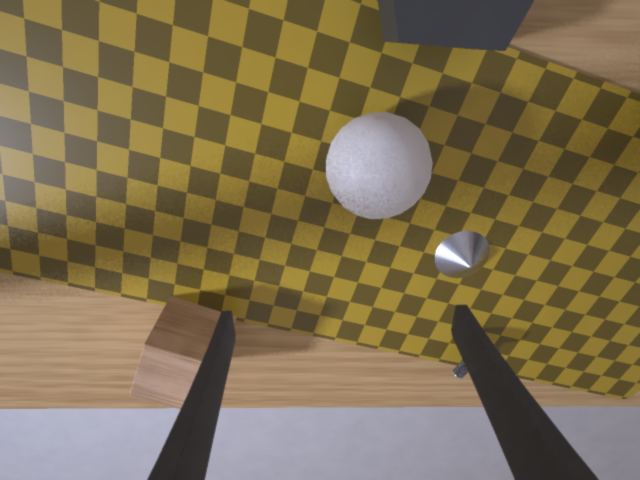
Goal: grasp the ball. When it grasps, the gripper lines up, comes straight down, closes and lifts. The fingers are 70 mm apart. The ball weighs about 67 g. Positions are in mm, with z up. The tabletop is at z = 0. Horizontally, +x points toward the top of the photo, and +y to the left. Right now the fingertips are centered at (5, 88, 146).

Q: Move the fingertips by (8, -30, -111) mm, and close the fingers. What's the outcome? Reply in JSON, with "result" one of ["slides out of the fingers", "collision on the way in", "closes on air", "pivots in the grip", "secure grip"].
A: {"result": "secure grip"}

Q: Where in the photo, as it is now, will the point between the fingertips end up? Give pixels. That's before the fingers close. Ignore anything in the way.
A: (380, 180)

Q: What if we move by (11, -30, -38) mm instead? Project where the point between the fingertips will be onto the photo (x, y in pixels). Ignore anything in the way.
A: (413, 233)

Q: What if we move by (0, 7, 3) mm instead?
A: (323, 326)

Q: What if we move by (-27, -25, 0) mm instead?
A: (411, 379)

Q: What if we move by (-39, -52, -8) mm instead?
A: (474, 383)

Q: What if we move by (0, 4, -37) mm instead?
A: (326, 260)

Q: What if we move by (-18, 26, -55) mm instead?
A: (278, 273)
